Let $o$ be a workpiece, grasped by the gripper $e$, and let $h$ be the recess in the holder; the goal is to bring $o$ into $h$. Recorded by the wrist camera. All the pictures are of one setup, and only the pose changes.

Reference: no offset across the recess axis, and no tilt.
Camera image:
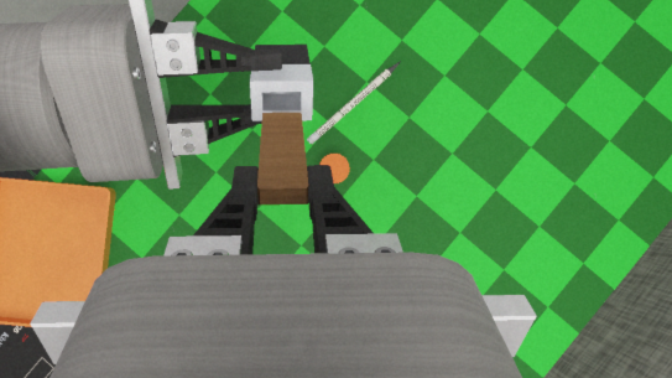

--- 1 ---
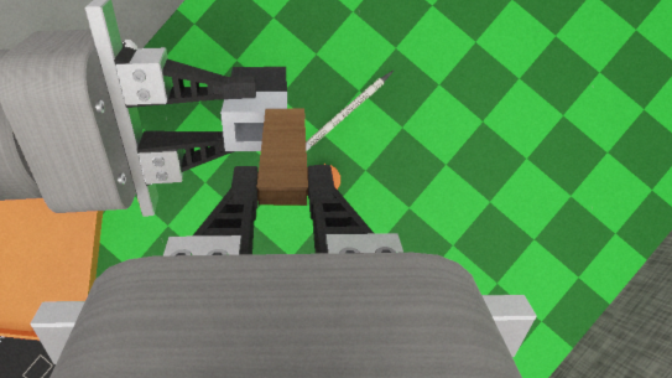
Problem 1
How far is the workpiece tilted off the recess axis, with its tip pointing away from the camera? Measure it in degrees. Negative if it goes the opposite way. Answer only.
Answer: -2
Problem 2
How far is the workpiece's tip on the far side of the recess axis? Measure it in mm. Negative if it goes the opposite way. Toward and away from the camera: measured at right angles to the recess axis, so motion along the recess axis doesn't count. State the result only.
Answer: -10.2
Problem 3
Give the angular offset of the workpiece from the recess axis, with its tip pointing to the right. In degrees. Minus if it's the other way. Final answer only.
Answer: 1
